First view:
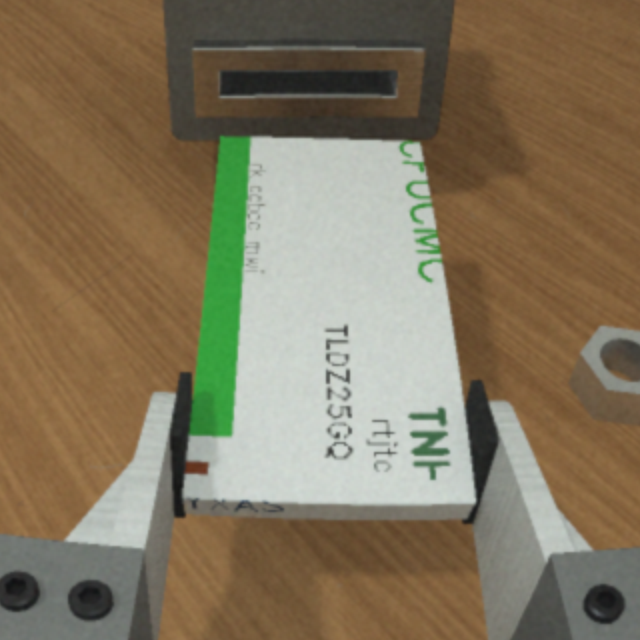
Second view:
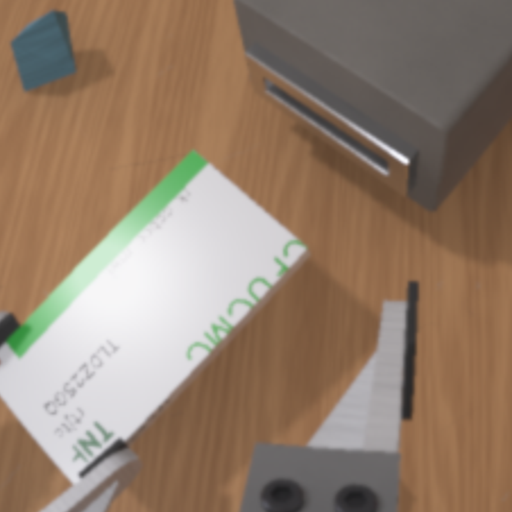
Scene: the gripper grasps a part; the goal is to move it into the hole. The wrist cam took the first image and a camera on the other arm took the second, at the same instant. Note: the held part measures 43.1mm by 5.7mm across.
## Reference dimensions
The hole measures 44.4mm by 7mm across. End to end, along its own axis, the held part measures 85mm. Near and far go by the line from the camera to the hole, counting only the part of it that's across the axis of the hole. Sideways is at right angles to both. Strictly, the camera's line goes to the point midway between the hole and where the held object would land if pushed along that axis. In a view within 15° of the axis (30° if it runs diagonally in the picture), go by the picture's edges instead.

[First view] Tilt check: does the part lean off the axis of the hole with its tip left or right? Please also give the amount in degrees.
4° right

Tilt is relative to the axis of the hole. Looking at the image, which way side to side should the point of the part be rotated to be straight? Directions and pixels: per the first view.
Left

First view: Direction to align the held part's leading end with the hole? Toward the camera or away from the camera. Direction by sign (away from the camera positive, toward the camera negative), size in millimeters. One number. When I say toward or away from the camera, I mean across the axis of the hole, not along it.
+0.1

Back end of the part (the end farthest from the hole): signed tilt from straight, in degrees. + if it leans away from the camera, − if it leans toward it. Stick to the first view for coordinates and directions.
5°

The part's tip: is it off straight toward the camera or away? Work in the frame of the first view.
Toward, by 5°.

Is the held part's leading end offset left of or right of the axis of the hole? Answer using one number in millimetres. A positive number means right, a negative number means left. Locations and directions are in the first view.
0.0

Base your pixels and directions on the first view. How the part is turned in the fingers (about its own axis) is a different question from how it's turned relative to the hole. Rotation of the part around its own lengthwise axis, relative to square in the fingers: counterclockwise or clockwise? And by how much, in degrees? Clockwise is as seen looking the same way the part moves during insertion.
1° counterclockwise
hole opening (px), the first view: (309, 83)
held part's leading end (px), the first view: (320, 148)
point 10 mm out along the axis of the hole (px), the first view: (312, 103)
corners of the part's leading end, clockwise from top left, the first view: (220, 135), (419, 141), (416, 161), (221, 156)
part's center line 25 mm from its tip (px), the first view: (323, 229)
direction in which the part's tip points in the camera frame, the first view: [0.08, -0.69, 0.72]
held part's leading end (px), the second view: (250, 200)
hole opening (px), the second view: (323, 124)
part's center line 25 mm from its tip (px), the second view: (184, 268)
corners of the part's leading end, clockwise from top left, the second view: (193, 148), (307, 247), (311, 254), (198, 157)
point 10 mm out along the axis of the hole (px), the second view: (299, 149)
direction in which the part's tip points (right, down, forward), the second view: [0.66, -0.69, 0.29]
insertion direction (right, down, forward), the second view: [0.63, -0.67, 0.40]
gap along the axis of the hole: 30.0 mm
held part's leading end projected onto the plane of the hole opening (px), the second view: (323, 124)
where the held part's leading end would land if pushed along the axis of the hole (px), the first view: (309, 83)

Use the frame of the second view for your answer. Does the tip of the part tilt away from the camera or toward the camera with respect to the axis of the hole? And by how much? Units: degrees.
7° toward

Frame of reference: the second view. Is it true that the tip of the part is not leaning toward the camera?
No
